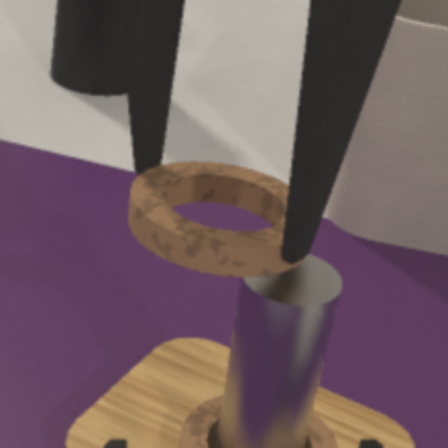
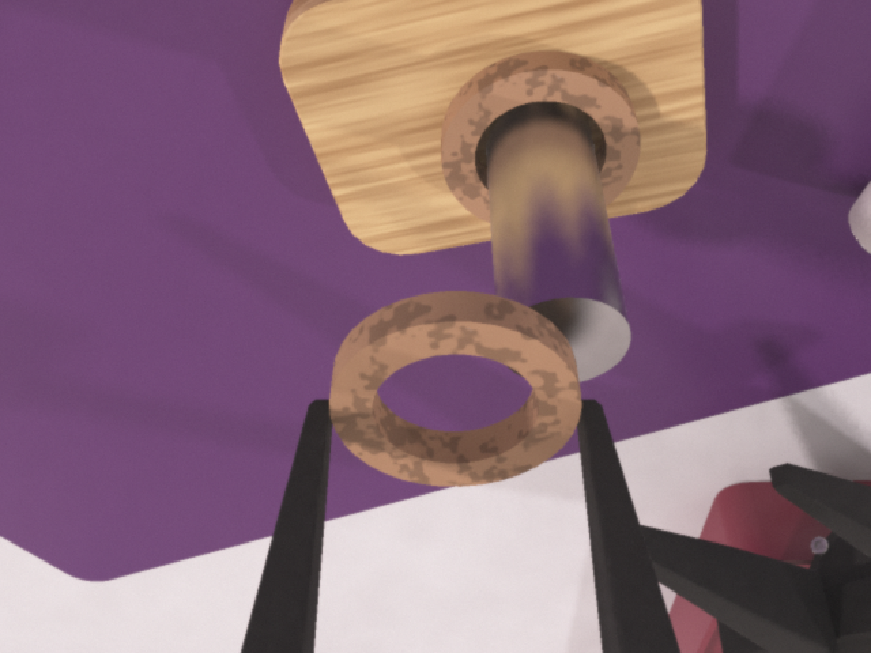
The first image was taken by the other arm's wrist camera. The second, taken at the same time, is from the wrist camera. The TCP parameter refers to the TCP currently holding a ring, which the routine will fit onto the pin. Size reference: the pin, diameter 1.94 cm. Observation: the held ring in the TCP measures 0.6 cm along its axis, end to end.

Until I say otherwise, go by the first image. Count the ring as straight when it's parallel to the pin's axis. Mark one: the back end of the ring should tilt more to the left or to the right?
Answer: left
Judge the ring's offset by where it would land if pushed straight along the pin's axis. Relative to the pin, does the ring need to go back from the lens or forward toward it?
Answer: Forward toward the lens, 7 mm.
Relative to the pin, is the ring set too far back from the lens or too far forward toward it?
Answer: Too far back from the lens, 7 mm.
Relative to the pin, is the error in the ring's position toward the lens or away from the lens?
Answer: Away from the lens
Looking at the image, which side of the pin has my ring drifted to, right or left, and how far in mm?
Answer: Left, 15 mm
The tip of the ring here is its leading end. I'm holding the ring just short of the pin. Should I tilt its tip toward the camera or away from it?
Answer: Away from the camera.
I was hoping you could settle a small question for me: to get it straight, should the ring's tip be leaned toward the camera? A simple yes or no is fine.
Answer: No
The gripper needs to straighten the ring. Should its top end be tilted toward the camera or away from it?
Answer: toward
